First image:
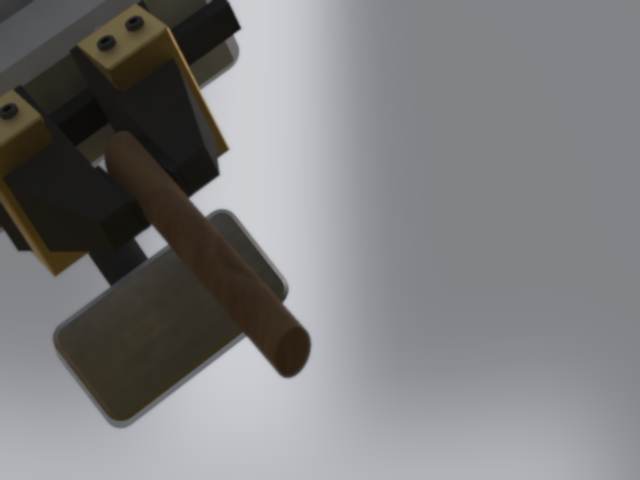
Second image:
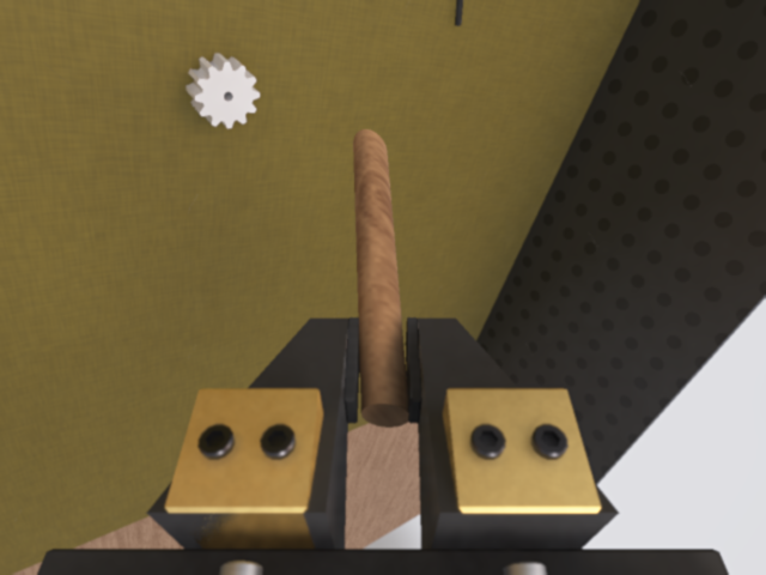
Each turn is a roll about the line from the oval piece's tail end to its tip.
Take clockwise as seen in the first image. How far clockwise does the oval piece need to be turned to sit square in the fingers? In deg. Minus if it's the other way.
-17
